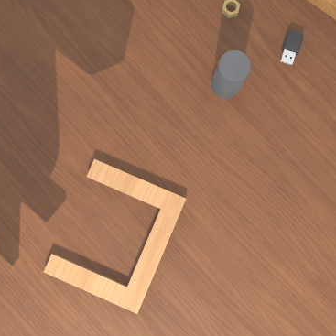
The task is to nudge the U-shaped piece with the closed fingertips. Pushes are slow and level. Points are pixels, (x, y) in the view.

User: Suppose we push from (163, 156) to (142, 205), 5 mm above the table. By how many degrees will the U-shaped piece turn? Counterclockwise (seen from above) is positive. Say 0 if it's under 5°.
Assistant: 0
